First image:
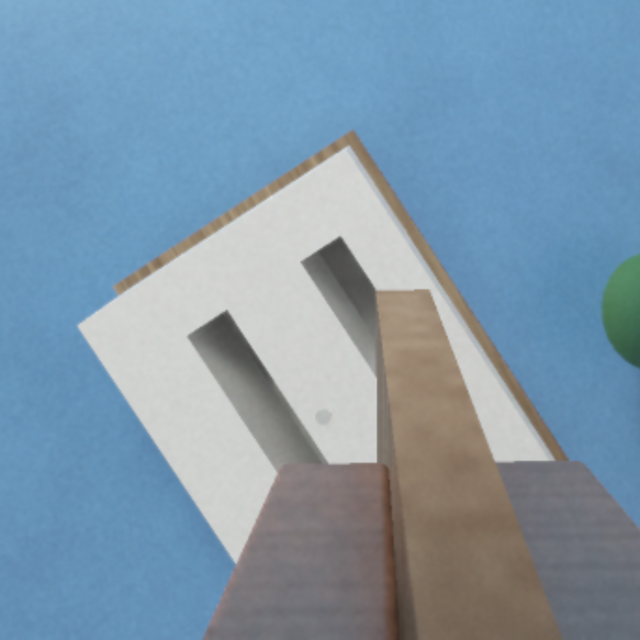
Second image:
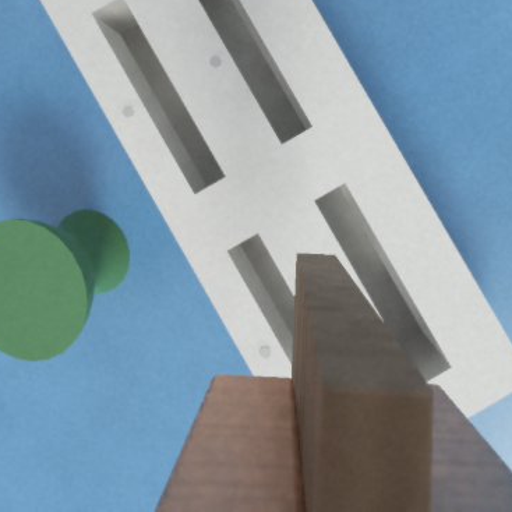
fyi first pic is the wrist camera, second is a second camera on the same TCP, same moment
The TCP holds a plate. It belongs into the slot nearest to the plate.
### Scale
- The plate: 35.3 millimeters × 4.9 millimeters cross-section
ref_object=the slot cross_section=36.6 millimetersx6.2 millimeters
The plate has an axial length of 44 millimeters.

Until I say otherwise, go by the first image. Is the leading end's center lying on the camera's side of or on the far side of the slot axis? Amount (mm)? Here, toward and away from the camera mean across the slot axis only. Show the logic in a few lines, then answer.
The first image: leading end at [403, 475], slot at [398, 366]
The second image: leading end at [310, 397], slot at [295, 334]
Let g be the gap along the axis, d the offset away from the first image's camera, and s the offset to the right in the first image
s ≈ -0.9 mm
In the first image it looks 9.5 mm out along the axis: 0.33 g + 0.94 d + 0.01 s = 9.5
In the second image it looks 7.5 mm out along the axis: 0.33 g - 0.94 d - 0.04 s = 7.5
Solving: g = 25.7 mm, d = 1.1 mm
Answer: 1.1 mm to the far side
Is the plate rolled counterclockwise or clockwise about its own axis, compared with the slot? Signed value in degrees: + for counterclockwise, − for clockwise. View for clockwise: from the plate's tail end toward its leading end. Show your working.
Across its leading end, its midline runs from [377, 475] to [429, 474]
Matched to the slot, that would run from [381, 489] to [425, 461]
So it's rolled about 33° clockwise
Answer: -33
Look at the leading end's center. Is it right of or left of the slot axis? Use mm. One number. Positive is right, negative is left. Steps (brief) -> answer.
Leading end at [403, 475], slot at [398, 366]
Gap along the axis ≈ 25.4 mm
Pushed straight in, it lands at [392, 376]
Its miss has a component of 7.0 px left
Scale that way ≈ 7.75 px/mm
Offset = 7.0 / 7.75 = 0.9 mm
Answer: -0.9
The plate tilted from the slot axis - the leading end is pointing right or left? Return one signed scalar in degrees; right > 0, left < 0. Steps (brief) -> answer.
Leading end at [403, 475]
10 mm back along its center line: [413, 546]
If it were straight, that would be at [410, 539]
The difference has a component of 1.4 px right
At about 12.74 px/mm, that's 1.4 / 12.74 = 0.1 mm
Its tail end leans asin(0.1 / 10) = 1° that way, so its leading end points left
Answer: -1
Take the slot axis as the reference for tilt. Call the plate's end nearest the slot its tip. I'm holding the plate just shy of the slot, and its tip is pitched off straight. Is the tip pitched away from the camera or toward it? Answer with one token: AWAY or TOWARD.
TOWARD
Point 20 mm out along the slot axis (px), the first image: [408, 436]
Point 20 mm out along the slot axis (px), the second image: [301, 387]
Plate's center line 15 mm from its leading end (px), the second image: [318, 462]
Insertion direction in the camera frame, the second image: [0.00, 0.02, 1.00]
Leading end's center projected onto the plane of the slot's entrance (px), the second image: [299, 327]
